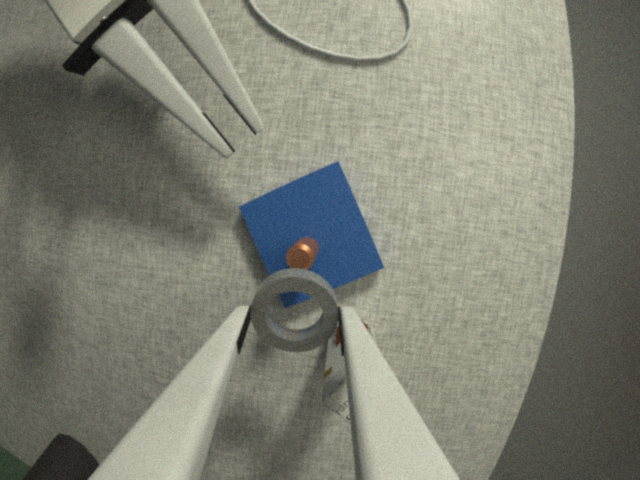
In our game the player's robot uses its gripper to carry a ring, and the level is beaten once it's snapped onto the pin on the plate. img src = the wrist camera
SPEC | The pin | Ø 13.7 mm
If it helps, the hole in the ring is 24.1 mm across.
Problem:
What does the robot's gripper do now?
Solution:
Tilt the ring's rear end 4° left and 12° up in the image, pivoting on its leading end. Shift the ring 18 mm up in the image. Then slide it straight on.
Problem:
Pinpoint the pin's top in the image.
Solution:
(299, 258)
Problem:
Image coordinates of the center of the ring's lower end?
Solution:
(295, 306)
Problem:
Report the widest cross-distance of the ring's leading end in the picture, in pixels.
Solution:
83
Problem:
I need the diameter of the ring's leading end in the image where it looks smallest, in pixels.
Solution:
72
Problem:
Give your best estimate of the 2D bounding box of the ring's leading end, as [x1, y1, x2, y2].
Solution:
[254, 268, 337, 340]
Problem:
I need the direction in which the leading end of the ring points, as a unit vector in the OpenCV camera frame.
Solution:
[0.00, -0.33, 0.95]
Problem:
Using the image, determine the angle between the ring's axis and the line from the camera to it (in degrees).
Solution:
30
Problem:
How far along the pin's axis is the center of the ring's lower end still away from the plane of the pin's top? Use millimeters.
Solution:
Can't tell exactly from nearly end-on: roughly 8 to 26 mm. A look from the side would settle it.
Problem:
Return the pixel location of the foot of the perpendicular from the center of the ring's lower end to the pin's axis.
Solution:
(294, 265)
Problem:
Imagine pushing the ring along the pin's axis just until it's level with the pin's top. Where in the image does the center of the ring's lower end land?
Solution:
(300, 295)
